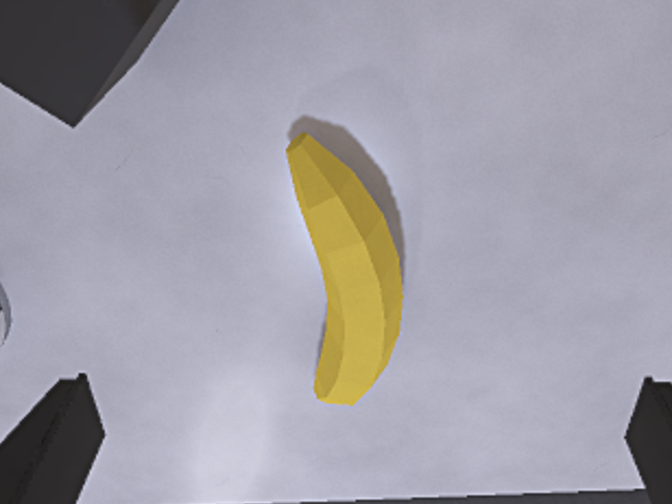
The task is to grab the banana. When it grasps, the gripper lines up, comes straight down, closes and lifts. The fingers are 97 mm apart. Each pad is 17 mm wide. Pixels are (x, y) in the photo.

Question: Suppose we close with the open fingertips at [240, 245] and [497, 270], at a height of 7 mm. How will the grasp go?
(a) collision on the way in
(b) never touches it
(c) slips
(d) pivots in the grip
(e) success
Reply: e
